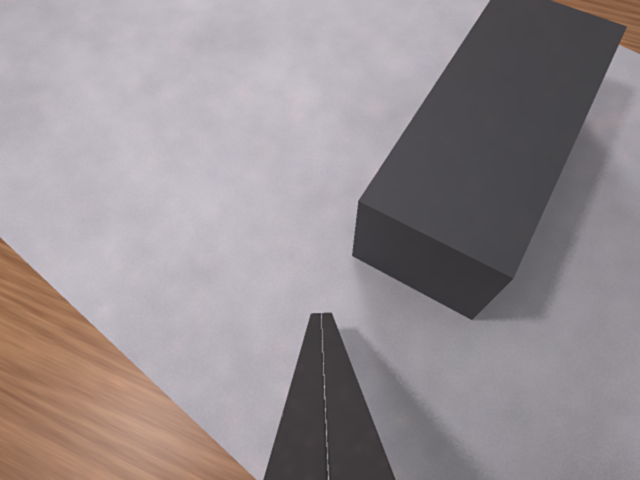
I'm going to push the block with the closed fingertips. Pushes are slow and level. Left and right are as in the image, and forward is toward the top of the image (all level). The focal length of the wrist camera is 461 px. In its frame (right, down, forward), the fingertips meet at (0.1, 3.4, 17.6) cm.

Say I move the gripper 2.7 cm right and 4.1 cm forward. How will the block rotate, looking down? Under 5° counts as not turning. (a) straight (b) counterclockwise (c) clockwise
a

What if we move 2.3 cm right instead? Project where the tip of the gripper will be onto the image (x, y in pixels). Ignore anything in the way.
(381, 328)
